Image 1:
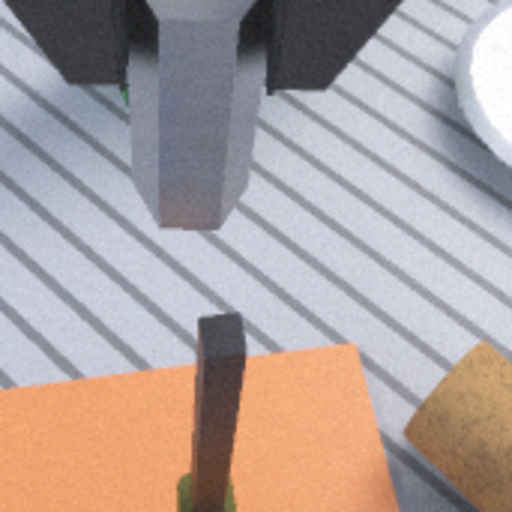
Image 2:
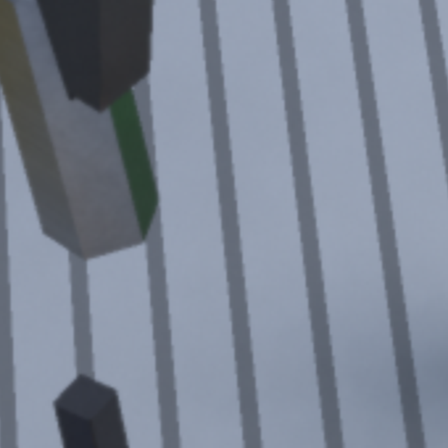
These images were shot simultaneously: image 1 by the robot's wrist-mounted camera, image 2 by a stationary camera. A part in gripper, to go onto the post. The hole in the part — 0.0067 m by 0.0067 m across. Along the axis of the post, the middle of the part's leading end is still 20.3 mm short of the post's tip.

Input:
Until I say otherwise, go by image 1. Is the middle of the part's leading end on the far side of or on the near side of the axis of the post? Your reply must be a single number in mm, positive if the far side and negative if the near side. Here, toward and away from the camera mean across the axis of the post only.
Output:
+12
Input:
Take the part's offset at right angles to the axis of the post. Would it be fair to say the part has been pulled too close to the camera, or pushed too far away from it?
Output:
pushed
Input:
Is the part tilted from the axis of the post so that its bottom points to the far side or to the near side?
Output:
far side
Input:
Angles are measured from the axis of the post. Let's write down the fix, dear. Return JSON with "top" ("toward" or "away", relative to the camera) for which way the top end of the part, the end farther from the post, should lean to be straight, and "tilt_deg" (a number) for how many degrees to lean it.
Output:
{"top": "away", "tilt_deg": 3}
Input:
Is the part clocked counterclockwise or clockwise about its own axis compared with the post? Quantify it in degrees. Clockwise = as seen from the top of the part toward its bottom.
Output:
clockwise, 10 degrees
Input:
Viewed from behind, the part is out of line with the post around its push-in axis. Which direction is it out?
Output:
Clockwise
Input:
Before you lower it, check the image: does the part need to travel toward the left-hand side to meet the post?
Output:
No
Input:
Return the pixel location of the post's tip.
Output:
(222, 334)
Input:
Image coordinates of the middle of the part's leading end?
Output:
(190, 185)
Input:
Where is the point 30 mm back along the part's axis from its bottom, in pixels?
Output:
(196, 55)
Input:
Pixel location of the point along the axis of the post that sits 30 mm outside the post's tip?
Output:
(232, 229)
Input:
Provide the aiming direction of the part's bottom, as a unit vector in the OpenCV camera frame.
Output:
[-0.02, 0.59, 0.81]
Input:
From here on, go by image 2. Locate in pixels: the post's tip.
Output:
(85, 396)
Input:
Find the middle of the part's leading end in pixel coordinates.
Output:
(101, 218)
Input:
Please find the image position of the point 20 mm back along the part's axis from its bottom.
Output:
(72, 107)
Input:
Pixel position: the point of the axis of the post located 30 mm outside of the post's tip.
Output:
(48, 232)
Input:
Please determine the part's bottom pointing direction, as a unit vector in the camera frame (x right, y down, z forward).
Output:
[0.05, 0.59, 0.81]
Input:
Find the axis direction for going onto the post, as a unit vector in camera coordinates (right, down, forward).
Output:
[0.01, 0.62, 0.78]
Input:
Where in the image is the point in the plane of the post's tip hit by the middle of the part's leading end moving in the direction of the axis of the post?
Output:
(124, 328)
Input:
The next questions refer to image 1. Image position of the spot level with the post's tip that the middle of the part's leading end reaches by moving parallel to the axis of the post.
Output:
(188, 257)
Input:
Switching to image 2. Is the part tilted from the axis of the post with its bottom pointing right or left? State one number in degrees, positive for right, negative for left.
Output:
+2
